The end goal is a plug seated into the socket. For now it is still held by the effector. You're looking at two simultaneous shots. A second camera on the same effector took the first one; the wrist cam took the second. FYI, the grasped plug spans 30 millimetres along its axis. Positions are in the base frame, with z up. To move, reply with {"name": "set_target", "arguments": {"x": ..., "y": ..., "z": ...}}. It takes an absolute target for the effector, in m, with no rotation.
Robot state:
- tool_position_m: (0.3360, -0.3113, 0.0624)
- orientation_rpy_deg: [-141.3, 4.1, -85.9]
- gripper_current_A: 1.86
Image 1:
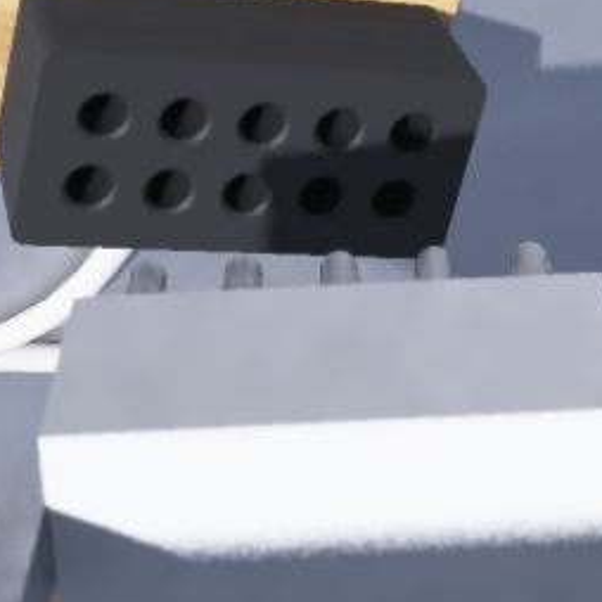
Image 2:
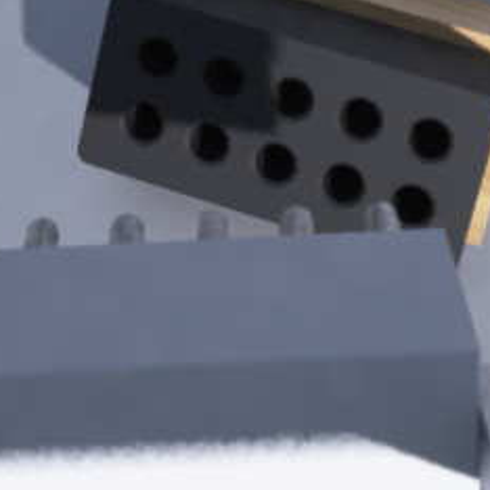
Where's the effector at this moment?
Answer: (0.3360, -0.3113, 0.0624)

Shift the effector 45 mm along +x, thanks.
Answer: {"name": "set_target", "arguments": {"x": 0.3810, "y": -0.3113, "z": 0.0624}}

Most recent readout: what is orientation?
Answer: [-141.3, 4.1, -85.9]
